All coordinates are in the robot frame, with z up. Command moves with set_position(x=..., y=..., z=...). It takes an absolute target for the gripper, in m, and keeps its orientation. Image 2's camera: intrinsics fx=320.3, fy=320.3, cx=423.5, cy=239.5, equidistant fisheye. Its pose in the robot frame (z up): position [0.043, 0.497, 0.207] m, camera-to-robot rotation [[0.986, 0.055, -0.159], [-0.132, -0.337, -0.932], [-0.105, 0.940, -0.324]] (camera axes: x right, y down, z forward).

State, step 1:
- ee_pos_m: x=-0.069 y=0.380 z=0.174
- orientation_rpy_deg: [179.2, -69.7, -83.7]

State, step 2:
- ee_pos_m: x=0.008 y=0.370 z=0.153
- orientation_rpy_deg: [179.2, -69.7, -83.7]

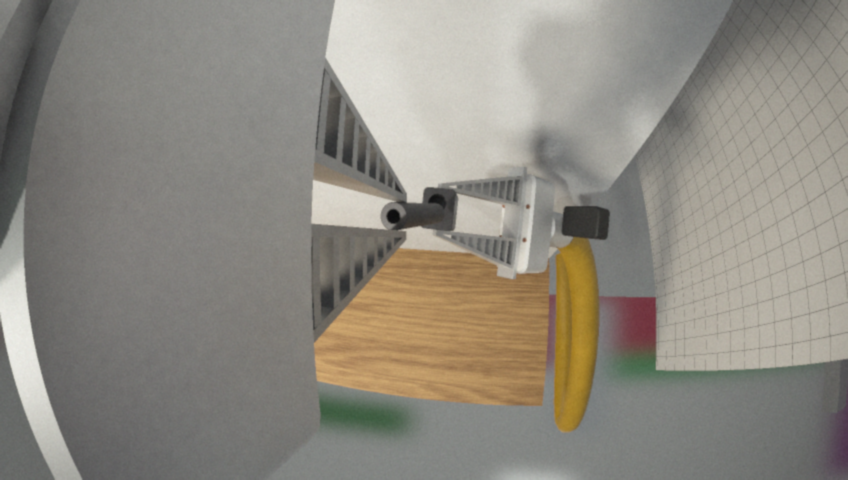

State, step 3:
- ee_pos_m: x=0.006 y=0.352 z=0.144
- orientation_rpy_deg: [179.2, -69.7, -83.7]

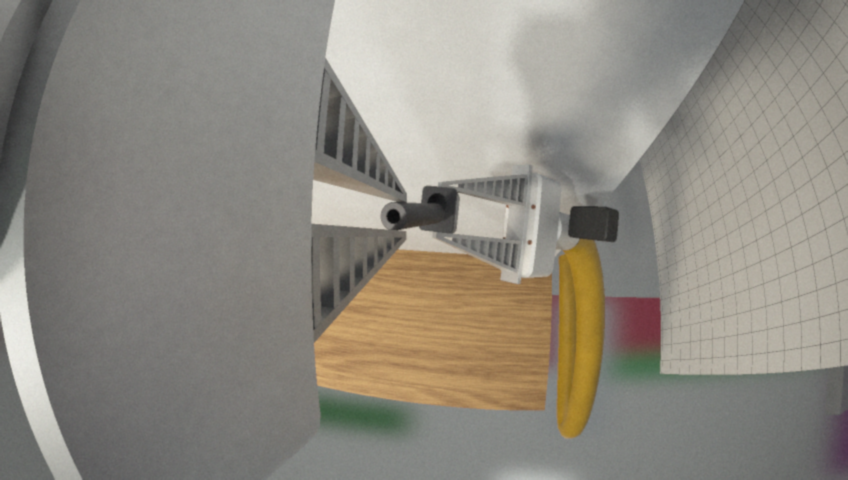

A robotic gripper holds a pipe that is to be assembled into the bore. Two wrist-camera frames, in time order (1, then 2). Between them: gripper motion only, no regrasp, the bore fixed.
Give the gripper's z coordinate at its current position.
0.144 m
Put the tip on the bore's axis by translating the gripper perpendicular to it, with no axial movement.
set_position(x=0.006, y=0.355, z=0.136)
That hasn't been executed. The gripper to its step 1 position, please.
set_position(x=-0.069, y=0.380, z=0.174)
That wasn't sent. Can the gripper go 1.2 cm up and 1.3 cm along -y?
set_position(x=0.006, y=0.339, z=0.156)
